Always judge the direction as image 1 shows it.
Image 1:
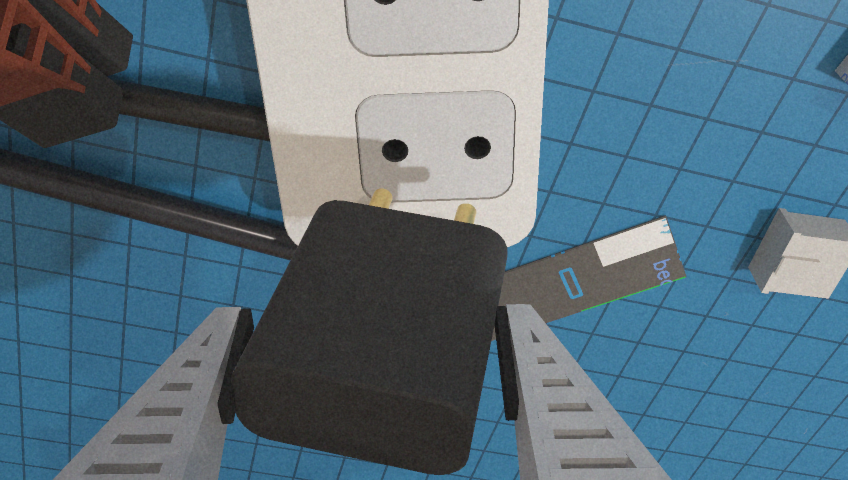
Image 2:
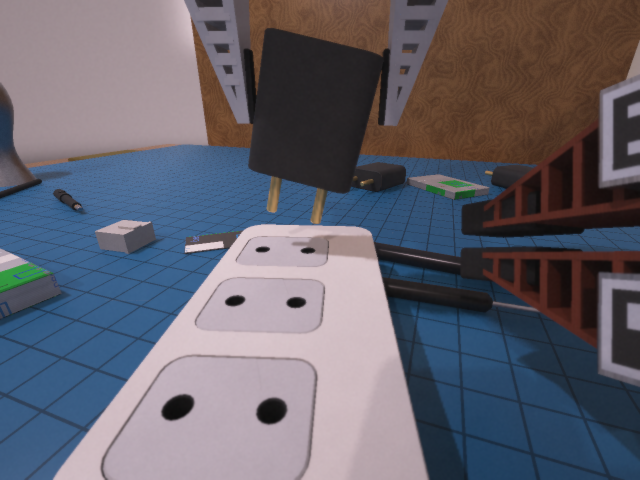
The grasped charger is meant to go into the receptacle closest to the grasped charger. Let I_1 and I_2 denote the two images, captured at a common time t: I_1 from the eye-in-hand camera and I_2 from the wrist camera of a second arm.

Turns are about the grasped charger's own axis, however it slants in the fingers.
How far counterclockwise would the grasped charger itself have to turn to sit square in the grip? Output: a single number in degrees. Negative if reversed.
+4
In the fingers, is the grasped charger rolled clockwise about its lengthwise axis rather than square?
yes
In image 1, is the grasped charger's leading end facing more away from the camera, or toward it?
away
